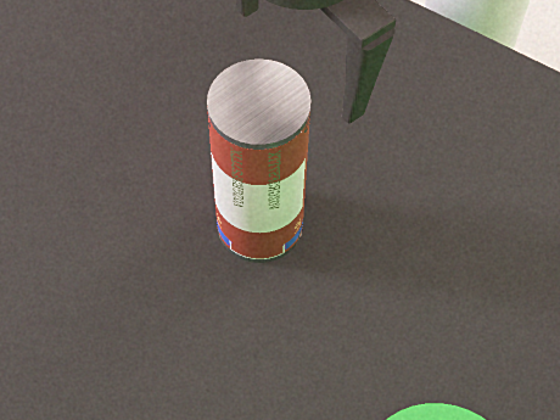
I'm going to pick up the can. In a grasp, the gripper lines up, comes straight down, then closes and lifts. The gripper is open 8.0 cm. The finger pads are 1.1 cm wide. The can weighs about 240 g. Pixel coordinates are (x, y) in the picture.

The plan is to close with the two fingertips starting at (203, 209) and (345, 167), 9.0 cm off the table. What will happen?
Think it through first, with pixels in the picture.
Way in: clear.
The fingers overlap it by 4.4 cm from their tips.
They meet a corner or a slope.
That's too steep for friction to hold.
Answer: It slips out as the fingers close.
